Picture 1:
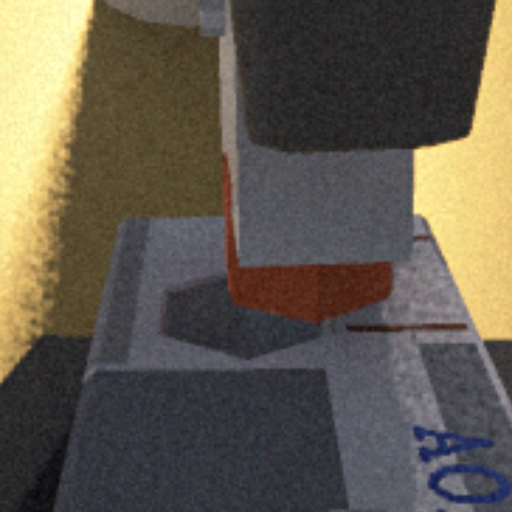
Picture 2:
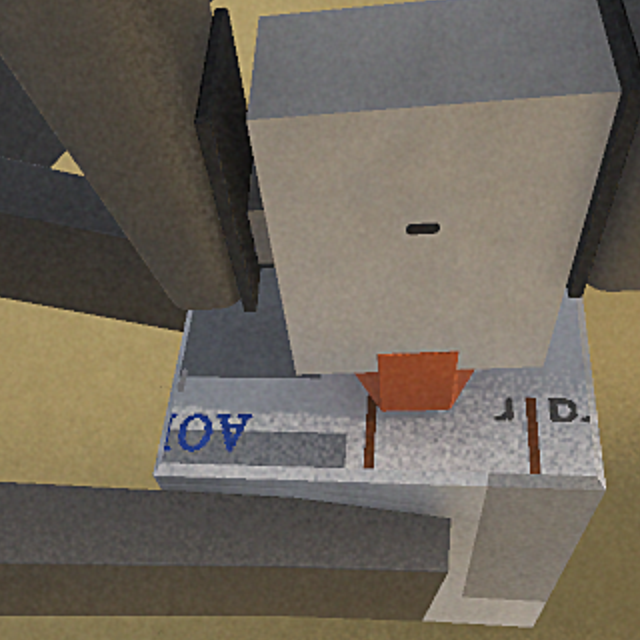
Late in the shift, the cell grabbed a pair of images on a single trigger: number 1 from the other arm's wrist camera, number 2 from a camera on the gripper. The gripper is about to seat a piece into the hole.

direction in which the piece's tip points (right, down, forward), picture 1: [0.04, 0.96, 0.28]
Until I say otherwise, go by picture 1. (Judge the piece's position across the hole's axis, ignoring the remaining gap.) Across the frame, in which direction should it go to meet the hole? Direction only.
left
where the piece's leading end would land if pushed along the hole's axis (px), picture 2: (413, 374)
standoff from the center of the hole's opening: 0.0018 m
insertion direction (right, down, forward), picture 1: [0.04, 0.96, 0.28]
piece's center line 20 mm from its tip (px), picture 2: (417, 232)
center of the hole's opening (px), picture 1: (245, 309)
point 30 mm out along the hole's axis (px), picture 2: (407, 116)
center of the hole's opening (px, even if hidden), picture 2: (404, 339)
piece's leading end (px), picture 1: (305, 282)
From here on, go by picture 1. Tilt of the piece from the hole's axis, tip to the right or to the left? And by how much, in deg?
0°
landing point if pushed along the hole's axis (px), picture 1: (305, 302)
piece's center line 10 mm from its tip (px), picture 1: (304, 169)
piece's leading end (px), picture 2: (413, 365)
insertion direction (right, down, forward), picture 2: [0.12, 0.50, 0.86]
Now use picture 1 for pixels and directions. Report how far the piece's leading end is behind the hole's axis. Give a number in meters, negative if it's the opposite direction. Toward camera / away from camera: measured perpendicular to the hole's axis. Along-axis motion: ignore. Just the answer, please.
0.0013
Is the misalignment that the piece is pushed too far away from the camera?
Yes
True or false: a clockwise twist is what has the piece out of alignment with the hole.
False
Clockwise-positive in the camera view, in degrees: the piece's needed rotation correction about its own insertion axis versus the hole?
3°
